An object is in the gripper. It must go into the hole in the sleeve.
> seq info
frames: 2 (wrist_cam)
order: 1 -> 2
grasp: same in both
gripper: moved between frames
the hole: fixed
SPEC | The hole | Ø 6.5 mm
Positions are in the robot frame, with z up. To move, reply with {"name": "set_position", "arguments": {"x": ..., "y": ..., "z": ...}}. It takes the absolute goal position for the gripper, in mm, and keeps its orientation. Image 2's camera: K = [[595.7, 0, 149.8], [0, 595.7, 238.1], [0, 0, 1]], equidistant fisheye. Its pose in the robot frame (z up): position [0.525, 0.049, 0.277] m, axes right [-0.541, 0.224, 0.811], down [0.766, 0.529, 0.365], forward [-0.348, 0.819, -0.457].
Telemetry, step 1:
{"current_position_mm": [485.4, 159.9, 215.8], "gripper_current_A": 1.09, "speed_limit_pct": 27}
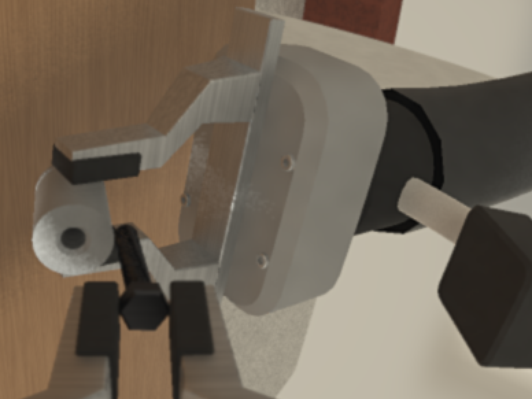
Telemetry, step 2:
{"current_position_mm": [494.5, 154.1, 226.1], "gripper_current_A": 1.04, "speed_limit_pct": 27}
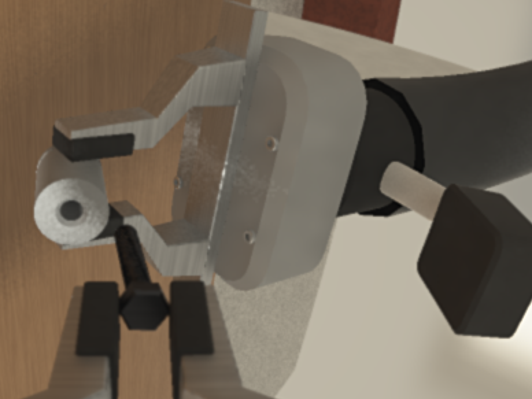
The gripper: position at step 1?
[485.4, 159.9, 215.8]
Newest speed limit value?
27%
